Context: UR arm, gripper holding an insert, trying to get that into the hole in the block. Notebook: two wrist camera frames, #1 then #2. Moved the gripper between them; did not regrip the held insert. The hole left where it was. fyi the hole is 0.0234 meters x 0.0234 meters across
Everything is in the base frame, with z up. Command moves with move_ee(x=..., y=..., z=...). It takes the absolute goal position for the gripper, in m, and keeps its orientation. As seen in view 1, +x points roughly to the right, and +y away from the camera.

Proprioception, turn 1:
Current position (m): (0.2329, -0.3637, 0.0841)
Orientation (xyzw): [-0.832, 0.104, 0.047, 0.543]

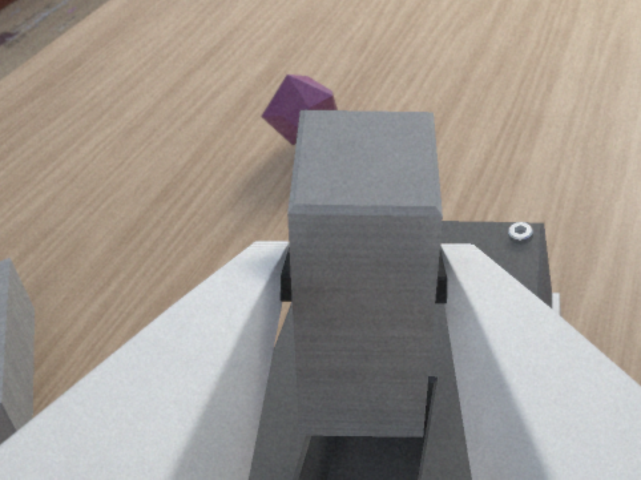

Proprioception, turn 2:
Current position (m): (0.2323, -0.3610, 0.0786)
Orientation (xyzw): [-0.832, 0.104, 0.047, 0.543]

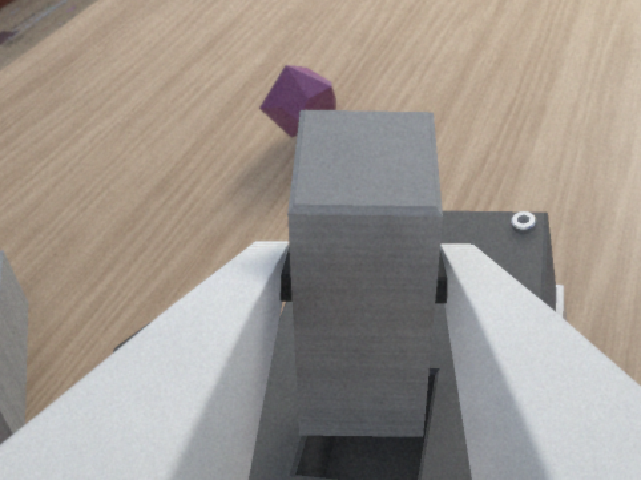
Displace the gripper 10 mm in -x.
move_ee(x=0.2223, y=-0.3610, z=0.0786)
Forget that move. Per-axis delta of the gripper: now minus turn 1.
(-0.0006, 0.0027, -0.0055)
